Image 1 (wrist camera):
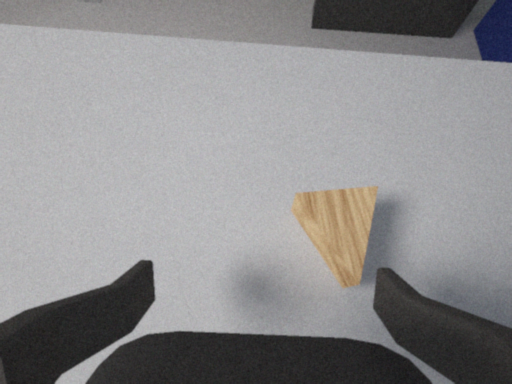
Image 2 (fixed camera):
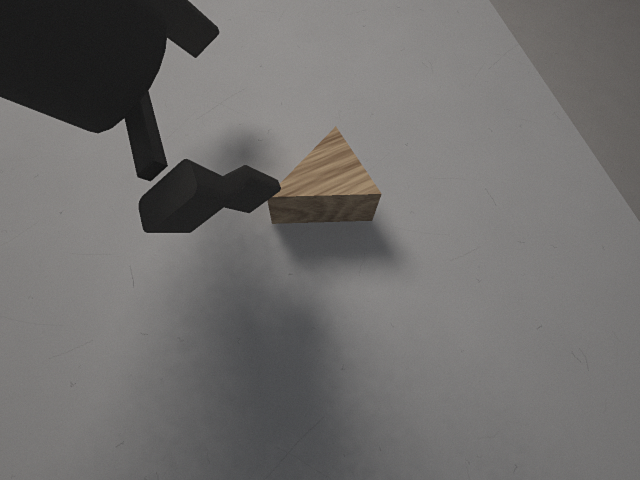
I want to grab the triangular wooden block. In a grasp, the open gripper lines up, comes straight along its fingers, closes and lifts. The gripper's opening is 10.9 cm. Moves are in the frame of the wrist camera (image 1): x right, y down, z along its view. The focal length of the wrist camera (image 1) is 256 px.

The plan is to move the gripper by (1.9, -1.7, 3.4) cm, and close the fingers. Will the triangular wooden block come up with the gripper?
Yes.

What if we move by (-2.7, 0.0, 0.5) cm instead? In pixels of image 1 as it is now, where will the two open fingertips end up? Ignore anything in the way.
(105, 278) and (316, 285)
